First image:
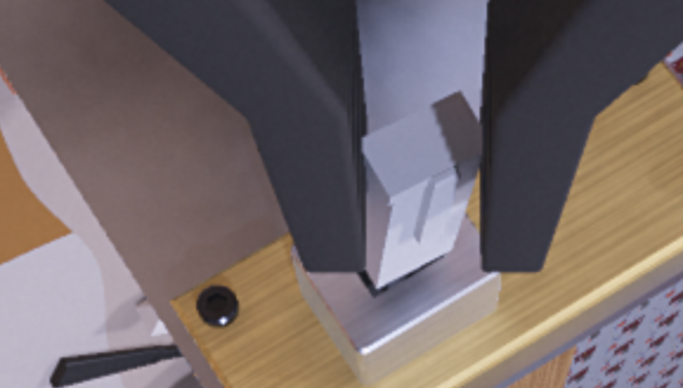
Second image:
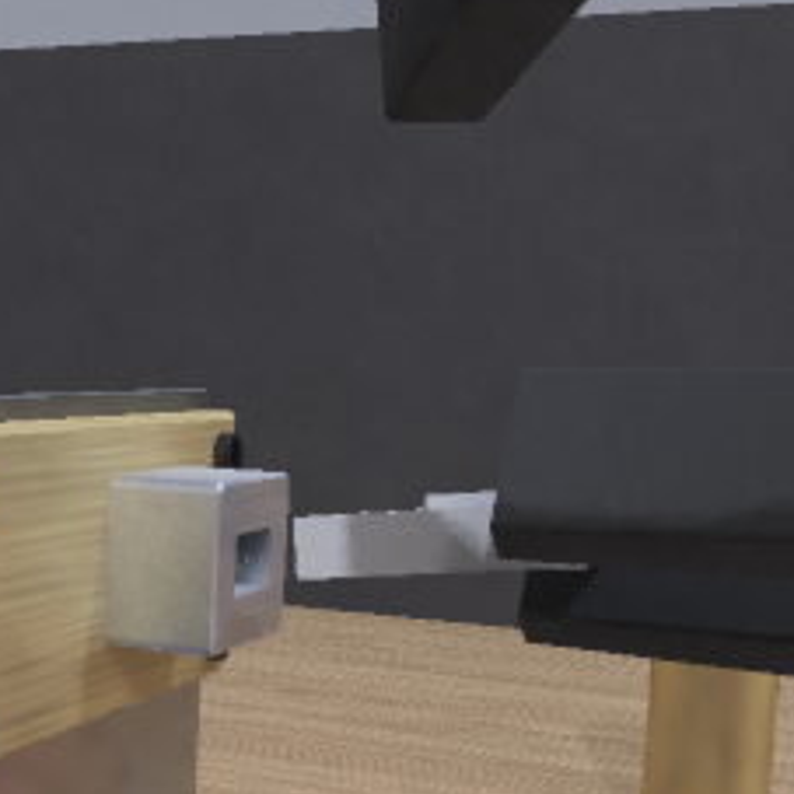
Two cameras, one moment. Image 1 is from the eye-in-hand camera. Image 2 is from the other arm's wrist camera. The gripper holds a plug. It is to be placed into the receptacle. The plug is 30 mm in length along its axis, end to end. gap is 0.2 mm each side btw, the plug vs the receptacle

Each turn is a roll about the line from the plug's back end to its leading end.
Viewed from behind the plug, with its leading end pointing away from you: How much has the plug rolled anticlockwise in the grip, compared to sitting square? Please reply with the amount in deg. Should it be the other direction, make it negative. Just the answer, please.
+30

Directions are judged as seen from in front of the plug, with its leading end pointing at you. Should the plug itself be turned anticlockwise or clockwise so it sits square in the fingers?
anticlockwise

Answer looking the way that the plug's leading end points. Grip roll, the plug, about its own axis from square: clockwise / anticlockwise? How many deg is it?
anticlockwise, 30 deg

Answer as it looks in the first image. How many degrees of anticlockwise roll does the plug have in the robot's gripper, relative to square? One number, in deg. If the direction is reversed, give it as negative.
+30
